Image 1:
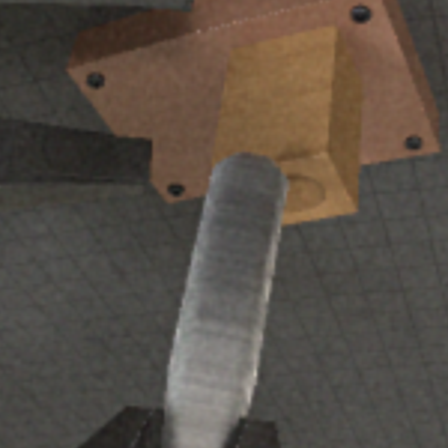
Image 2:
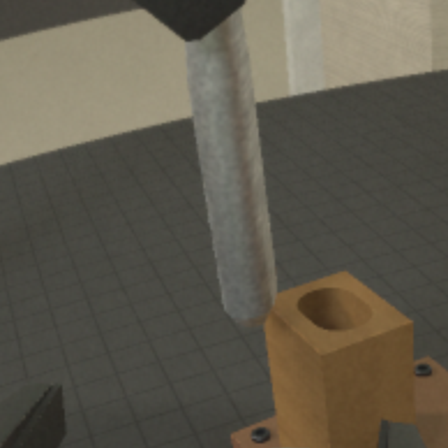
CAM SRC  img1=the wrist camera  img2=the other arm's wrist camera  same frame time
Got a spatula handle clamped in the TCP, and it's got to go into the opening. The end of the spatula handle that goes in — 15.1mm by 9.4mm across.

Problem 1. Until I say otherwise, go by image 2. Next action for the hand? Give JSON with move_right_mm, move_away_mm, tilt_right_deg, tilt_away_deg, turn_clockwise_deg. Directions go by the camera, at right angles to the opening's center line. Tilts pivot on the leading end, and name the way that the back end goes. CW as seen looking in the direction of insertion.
{"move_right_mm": 15.7, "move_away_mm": 6.6, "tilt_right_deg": 1, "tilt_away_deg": 4, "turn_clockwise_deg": -33}
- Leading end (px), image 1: (253, 162)
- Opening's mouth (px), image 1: (284, 195)
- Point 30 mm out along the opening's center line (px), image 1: (273, 315)
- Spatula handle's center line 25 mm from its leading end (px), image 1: (232, 265)
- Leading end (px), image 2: (253, 313)
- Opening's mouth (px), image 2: (334, 308)
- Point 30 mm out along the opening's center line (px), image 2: (323, 167)
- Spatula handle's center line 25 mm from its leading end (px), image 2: (236, 195)
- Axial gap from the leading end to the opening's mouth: 4.7 mm
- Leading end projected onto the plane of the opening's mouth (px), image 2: (256, 334)
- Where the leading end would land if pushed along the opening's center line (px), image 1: (256, 145)
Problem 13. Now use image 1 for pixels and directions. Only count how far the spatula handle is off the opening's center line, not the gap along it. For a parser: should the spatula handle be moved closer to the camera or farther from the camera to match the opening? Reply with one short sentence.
It should be moved farther from the camera.
